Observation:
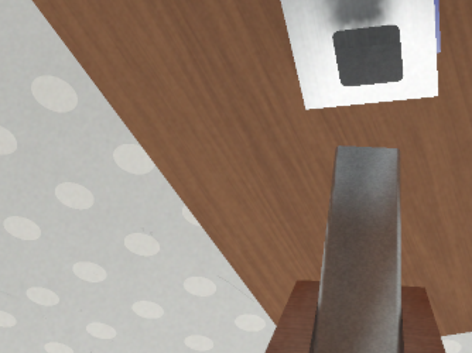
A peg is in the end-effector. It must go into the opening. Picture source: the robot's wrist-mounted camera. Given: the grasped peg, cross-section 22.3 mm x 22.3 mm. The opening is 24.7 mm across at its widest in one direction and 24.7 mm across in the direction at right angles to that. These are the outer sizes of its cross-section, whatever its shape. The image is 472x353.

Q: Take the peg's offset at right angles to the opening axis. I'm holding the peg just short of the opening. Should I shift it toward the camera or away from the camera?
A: I should shift it toward the camera.

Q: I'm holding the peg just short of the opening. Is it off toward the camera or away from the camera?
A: It's off away from the camera.

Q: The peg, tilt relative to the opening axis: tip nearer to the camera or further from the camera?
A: further

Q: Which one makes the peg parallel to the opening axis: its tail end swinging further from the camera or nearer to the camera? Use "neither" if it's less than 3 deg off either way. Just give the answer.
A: further

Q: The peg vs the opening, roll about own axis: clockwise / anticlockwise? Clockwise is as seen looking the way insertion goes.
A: clockwise

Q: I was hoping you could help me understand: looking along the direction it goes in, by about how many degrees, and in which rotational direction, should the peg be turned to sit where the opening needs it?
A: 9° counterclockwise

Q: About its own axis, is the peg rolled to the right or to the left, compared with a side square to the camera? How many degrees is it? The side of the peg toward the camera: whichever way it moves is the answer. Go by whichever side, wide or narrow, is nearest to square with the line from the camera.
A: 0 deg
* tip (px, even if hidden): [366, 170]
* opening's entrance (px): [368, 57]
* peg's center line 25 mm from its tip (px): [364, 219]
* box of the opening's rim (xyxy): [331, 23, 404, 87]
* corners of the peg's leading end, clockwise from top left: [338, 146], [397, 149], [393, 193], [338, 190]
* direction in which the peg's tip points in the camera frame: [0.07, -0.70, 0.71]
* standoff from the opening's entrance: 42.3 mm
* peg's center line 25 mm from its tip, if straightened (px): [366, 222]
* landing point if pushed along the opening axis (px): [367, 97]
